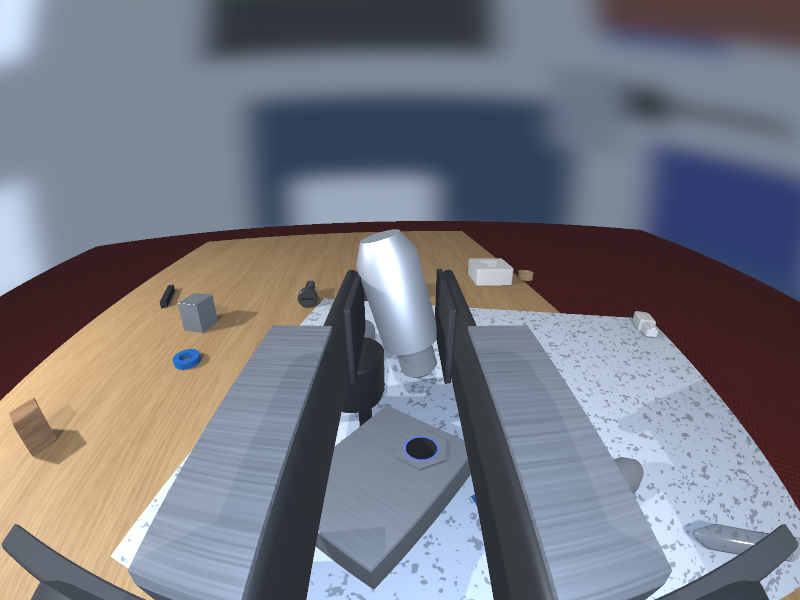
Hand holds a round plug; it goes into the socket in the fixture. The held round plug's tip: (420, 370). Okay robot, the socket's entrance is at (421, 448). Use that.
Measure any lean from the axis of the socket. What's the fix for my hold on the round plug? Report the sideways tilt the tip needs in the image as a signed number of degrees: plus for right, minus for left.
-16°
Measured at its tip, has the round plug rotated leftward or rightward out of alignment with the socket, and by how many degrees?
Rightward, 16°
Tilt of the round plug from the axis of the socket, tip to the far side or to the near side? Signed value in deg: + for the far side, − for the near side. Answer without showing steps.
1
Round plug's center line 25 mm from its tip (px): (402, 311)
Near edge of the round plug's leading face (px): (420, 377)
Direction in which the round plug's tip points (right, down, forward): [0.27, 0.89, 0.37]
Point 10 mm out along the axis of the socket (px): (422, 432)
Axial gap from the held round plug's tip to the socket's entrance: 4.15 cm
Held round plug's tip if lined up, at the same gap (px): (425, 371)
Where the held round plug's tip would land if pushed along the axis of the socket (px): (417, 447)
